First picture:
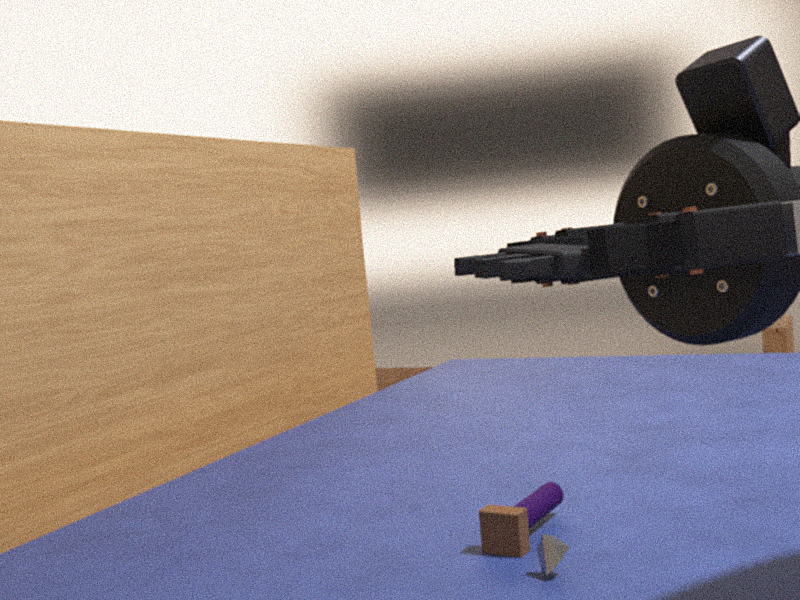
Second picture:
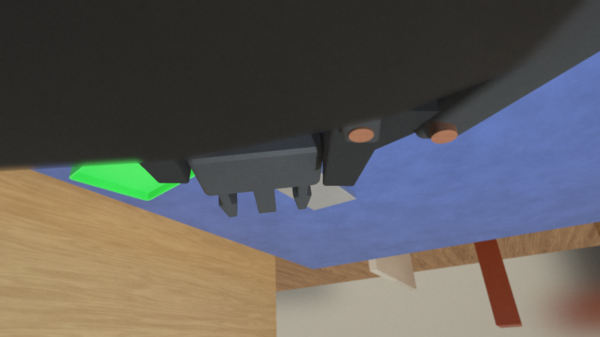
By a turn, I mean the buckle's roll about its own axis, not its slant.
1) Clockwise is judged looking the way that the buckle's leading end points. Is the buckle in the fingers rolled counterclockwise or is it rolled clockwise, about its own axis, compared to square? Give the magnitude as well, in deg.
Counterclockwise, 8°

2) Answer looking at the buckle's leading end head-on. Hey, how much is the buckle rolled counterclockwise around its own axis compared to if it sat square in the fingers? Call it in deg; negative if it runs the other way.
-8

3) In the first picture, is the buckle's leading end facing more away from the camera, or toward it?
Toward

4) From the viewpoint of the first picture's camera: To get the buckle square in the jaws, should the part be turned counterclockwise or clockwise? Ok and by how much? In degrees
Counterclockwise, 8°

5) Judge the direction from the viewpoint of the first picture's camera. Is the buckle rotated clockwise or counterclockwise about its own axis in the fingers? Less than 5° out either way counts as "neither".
Clockwise
